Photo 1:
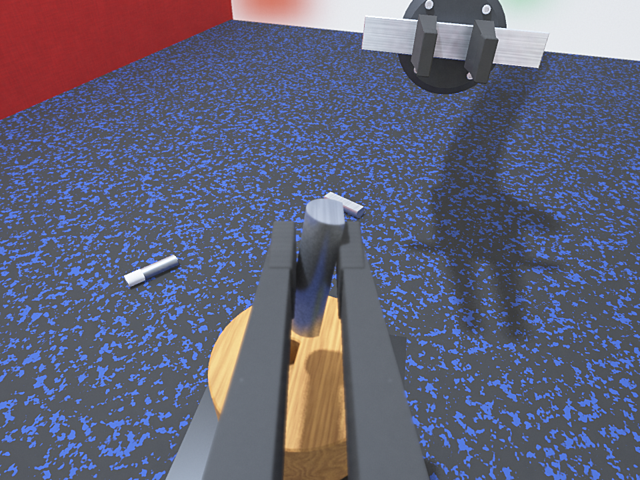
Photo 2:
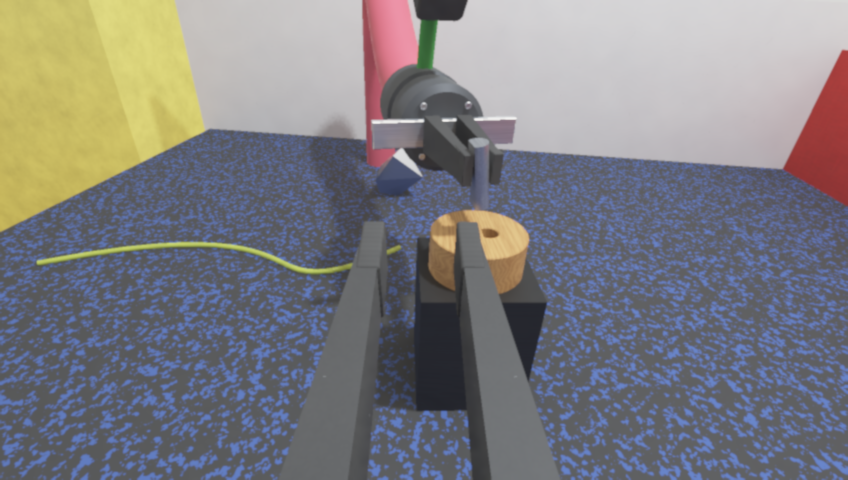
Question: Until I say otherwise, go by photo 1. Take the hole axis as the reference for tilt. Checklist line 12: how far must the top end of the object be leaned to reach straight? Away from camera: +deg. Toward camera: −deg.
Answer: -4°
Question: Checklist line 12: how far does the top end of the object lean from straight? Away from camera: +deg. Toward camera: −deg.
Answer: 4°
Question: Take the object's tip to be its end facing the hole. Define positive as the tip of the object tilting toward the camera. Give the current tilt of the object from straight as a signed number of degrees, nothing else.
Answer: 4
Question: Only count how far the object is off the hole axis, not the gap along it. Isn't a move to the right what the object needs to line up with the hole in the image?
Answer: No
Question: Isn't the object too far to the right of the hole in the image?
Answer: Yes
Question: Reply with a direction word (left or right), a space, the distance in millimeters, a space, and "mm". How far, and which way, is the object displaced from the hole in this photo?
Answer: right 8 mm
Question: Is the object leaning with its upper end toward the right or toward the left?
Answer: Its upper end is leaning toward the right.
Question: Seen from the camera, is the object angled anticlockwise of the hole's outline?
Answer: Yes
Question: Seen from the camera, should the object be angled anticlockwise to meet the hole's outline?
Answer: No
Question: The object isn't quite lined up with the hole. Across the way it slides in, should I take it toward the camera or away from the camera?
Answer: away
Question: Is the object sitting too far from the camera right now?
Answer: No
